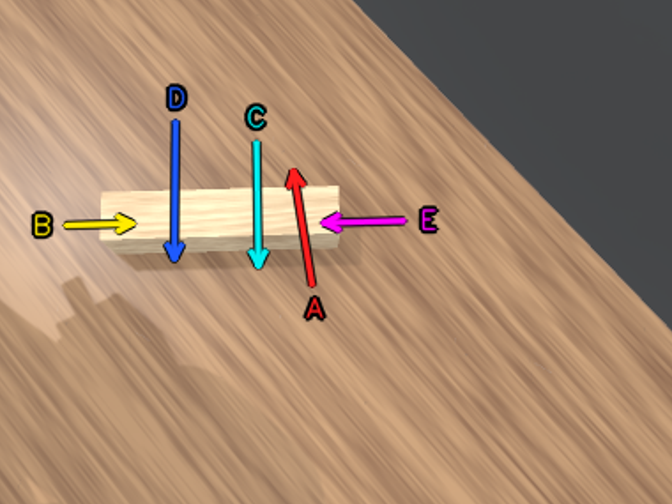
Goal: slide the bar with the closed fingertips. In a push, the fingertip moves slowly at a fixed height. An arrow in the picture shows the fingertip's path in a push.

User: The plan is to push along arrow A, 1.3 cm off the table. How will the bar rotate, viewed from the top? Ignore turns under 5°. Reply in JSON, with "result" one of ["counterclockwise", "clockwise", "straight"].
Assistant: {"result": "counterclockwise"}

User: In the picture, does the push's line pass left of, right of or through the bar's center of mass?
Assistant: Right of it

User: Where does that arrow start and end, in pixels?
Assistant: From (312, 284) to (293, 171)
